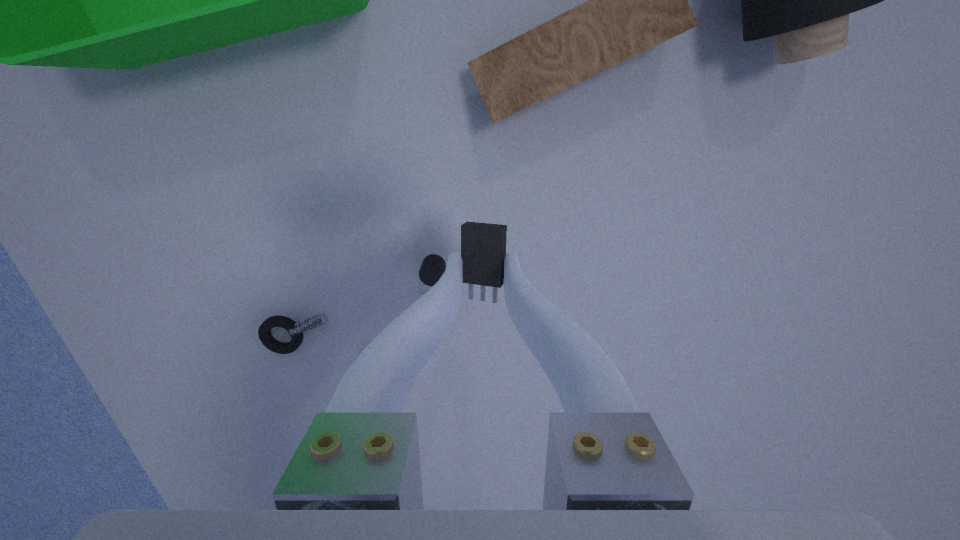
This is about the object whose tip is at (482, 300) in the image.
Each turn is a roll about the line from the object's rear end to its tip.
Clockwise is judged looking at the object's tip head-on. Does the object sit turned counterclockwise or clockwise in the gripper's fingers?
Counterclockwise

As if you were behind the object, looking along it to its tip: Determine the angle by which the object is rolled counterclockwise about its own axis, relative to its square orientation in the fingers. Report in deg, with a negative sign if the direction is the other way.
-18

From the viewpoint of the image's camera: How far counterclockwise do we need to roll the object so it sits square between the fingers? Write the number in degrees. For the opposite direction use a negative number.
18
